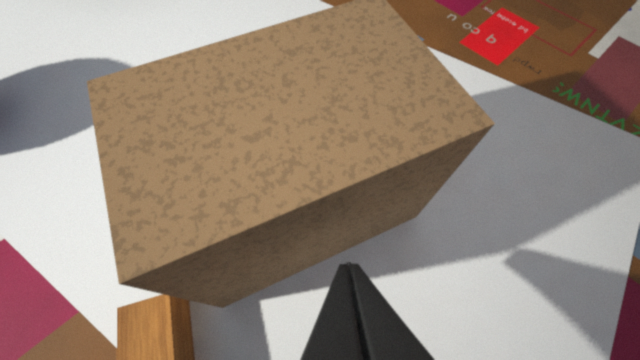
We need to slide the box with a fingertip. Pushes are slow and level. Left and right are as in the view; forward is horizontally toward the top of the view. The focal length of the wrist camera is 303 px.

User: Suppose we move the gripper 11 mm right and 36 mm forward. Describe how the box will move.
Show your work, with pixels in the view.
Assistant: The push goes from (348, 270) to (370, 178).
In the view, it goes mostly up.
The center of mass is at (293, 166). Projected to the push's height, it's at (291, 154).
The push's line passes right of the center of mass.
Pushing up, right of the center of mass, turns it counterclockwise.
Answer: It slides, and turns counterclockwise by about 15° (seen from above).

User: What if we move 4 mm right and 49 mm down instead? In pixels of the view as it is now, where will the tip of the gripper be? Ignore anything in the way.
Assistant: (349, 287)

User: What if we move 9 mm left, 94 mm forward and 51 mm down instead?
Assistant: (321, 133)
